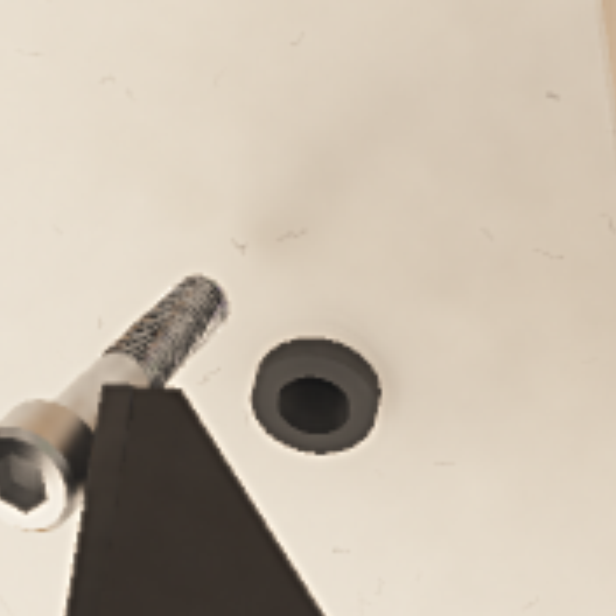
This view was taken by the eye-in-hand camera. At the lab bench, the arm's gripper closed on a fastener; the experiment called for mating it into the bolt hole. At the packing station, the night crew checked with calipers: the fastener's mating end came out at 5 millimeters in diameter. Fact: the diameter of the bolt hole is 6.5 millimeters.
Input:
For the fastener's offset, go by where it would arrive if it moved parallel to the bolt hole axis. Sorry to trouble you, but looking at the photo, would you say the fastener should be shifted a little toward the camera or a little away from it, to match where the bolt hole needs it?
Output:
away
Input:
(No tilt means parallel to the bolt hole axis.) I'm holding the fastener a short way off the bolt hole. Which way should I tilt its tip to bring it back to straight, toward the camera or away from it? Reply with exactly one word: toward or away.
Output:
toward
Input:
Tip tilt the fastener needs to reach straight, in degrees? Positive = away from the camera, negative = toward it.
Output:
-7.8°
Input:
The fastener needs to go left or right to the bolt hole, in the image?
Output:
Right
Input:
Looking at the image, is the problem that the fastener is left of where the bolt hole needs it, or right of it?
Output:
It's left of it.
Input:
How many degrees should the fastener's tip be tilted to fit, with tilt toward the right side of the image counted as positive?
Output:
-14.5°
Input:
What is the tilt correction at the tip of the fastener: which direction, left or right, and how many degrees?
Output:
Left, 14.5°
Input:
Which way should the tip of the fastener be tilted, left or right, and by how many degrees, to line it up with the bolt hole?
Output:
Left, 14.5 degrees
